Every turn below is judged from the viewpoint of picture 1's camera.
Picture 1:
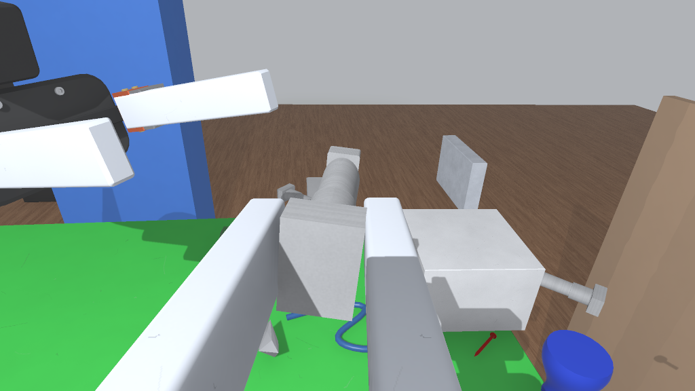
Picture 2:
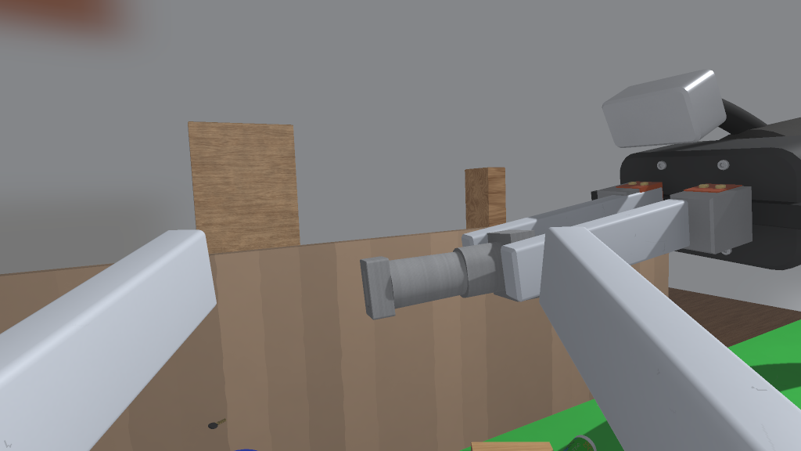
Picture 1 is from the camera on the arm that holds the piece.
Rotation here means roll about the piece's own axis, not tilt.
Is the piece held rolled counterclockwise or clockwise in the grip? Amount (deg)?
clockwise, 7°
